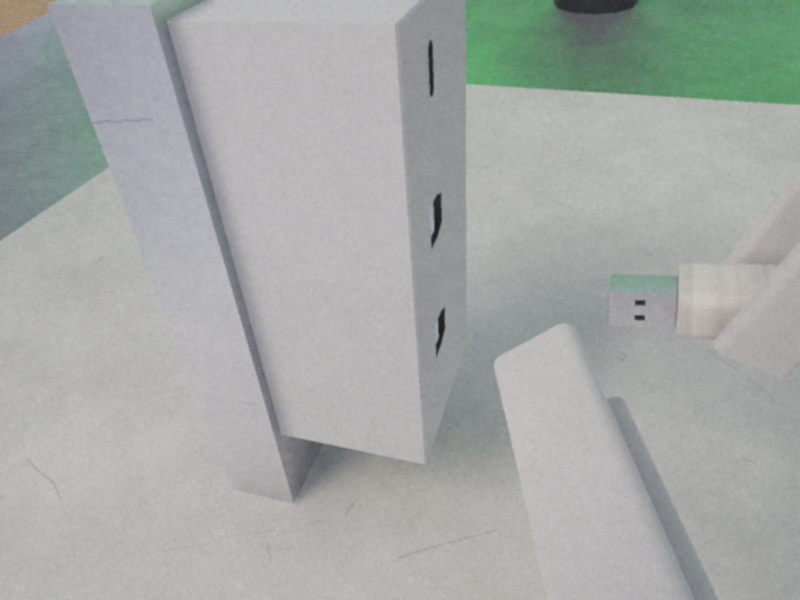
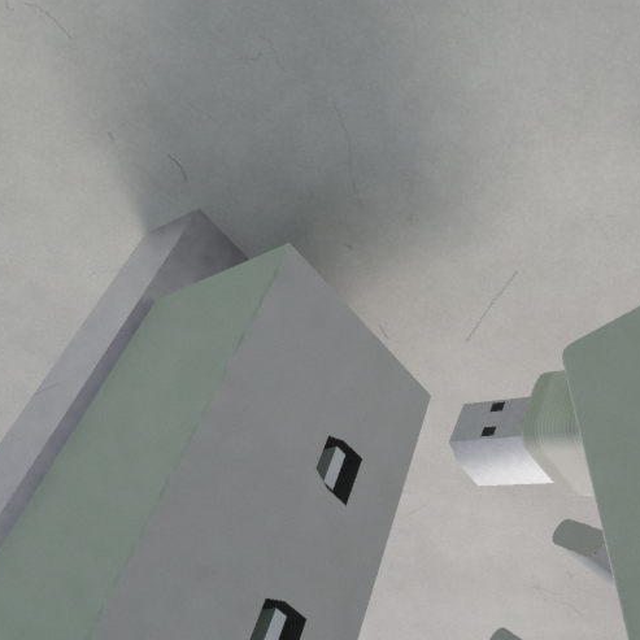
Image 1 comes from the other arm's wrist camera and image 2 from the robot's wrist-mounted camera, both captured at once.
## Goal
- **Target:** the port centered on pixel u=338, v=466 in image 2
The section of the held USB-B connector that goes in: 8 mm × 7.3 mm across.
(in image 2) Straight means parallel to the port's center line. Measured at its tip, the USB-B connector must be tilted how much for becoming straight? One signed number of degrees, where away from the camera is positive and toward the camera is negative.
-4°
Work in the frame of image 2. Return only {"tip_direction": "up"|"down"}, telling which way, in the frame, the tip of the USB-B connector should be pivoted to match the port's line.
{"tip_direction": "down"}
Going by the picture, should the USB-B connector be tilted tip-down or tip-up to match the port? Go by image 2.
tip-down
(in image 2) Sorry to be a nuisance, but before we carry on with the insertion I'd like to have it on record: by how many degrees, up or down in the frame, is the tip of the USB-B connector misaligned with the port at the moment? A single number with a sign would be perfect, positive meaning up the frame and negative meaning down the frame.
+7°
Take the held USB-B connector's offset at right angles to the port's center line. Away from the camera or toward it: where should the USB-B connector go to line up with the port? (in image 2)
Away from it
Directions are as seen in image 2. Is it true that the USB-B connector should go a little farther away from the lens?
Yes
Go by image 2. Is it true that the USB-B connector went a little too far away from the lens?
No
